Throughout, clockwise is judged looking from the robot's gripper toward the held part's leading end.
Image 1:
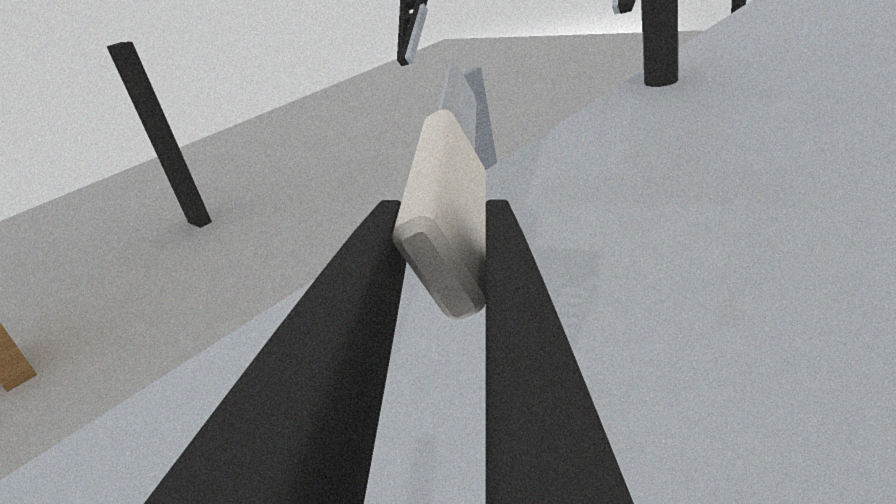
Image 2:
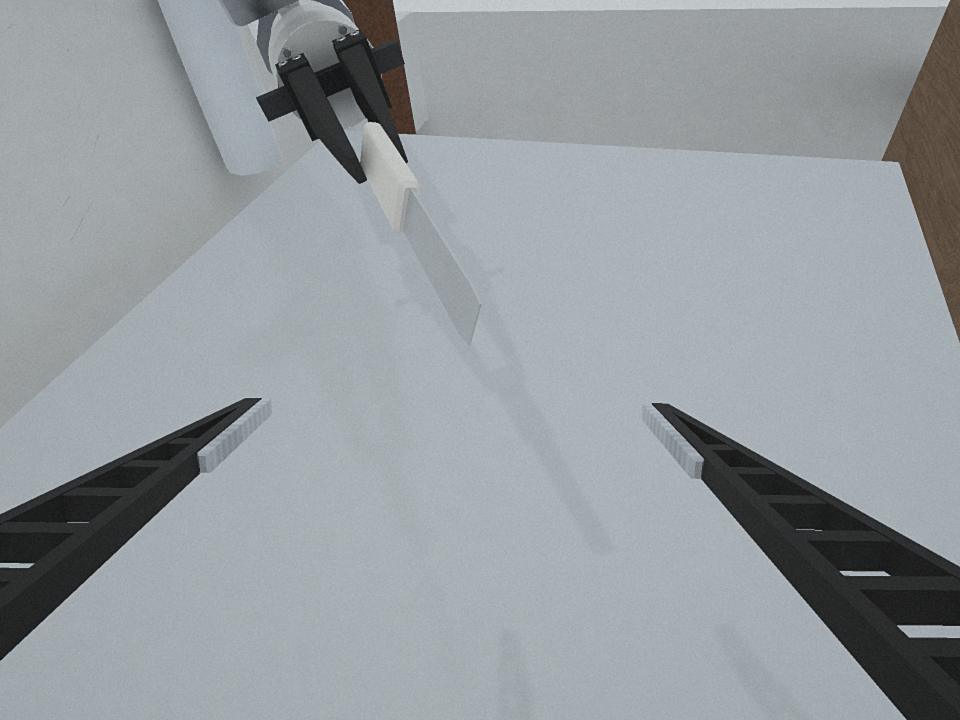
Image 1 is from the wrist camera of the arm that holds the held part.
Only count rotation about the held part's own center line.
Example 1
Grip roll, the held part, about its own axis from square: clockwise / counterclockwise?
Counterclockwise

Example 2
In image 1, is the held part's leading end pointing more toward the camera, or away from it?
Away

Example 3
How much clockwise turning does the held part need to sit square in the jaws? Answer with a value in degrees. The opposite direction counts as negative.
+29
